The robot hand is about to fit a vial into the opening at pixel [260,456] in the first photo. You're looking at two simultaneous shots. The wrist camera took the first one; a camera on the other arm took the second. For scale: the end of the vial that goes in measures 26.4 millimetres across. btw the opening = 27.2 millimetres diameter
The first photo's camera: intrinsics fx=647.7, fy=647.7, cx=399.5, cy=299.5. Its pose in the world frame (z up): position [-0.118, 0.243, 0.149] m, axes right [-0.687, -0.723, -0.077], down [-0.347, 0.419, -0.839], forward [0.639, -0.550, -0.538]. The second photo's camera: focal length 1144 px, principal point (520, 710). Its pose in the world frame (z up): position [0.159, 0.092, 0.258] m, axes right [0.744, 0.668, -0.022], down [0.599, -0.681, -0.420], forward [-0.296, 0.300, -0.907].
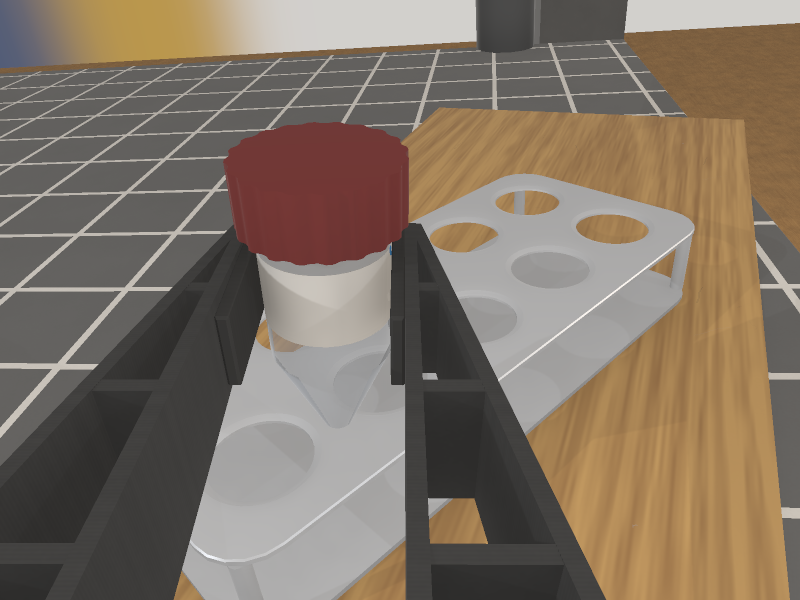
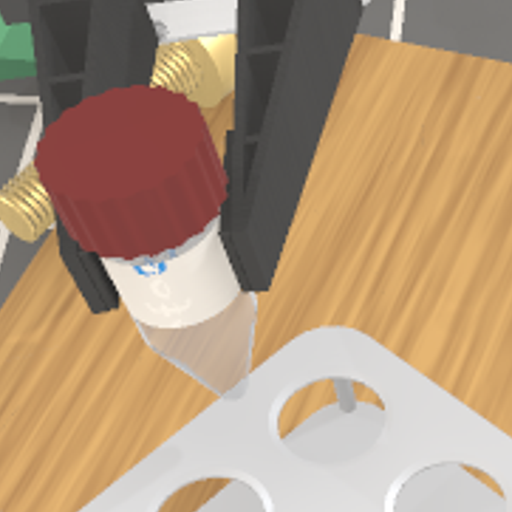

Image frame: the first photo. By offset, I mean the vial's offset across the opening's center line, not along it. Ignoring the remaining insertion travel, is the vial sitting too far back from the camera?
No.
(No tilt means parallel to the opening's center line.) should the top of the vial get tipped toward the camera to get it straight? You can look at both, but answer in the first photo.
no
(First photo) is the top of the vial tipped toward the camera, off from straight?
yes
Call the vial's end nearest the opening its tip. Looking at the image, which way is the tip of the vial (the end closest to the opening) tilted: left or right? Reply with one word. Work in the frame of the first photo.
left
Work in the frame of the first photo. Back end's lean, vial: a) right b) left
a
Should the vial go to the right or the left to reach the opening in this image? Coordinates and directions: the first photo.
The left
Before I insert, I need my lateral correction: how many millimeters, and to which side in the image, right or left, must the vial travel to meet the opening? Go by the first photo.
20.3 mm, left
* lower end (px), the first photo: (338, 418)
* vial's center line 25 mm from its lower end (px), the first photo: (331, 336)
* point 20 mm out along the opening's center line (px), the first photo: (243, 395)
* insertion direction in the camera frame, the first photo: [0.08, 0.84, 0.54]
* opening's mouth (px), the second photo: (330, 416)
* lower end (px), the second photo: (233, 390)
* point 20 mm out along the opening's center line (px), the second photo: (316, 360)
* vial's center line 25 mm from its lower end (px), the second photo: (197, 310)
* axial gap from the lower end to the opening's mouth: 1.17 cm
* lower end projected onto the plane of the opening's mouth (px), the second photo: (245, 421)
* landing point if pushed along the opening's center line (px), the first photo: (344, 452)
